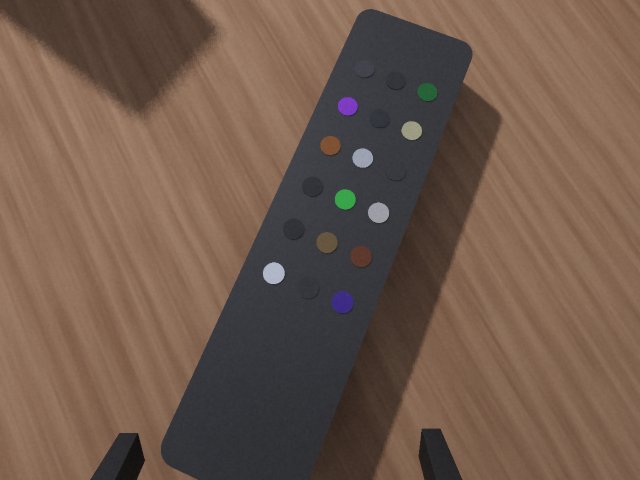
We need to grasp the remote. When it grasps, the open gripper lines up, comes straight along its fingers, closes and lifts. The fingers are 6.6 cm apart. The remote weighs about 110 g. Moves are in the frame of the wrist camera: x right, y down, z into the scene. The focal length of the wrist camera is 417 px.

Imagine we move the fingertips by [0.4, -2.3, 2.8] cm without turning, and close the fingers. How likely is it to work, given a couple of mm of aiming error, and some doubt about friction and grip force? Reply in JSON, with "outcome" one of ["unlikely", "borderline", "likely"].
{"outcome": "unlikely"}

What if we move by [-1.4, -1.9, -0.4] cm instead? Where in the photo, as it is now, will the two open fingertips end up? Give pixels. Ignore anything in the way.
[72, 370] and [363, 366]

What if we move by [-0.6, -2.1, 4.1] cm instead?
[174, 324] and [371, 321]
